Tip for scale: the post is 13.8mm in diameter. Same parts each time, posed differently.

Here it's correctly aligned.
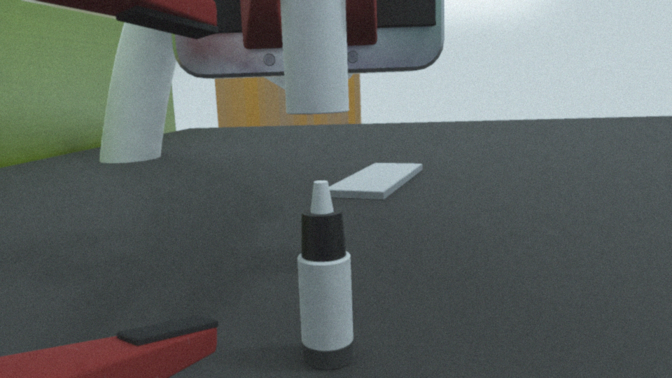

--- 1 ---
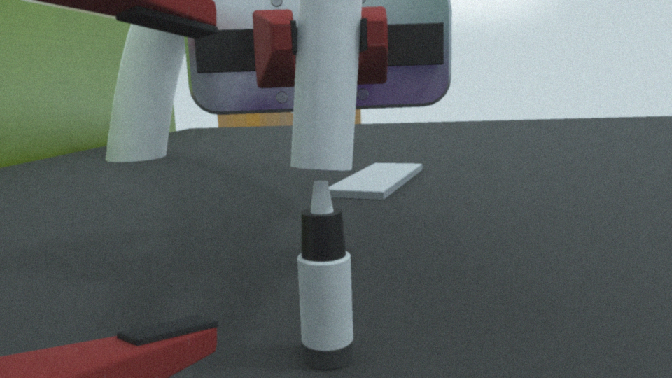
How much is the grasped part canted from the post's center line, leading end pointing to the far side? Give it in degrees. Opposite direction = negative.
-5

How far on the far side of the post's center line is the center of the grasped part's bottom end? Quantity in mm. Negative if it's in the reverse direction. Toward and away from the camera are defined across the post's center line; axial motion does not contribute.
0

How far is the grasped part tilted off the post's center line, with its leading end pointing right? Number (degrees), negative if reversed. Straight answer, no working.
-6
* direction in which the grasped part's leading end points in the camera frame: [-0.06, 0.99, 0.10]

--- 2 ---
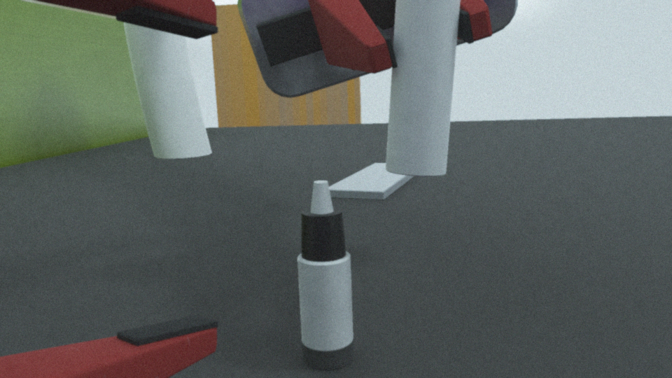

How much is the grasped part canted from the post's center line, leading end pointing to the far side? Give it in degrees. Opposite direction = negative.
-1

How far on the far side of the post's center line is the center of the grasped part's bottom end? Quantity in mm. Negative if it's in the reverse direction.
5

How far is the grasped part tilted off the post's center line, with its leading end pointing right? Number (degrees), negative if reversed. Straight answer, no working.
-5
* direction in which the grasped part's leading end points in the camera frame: [-0.05, 0.98, 0.18]
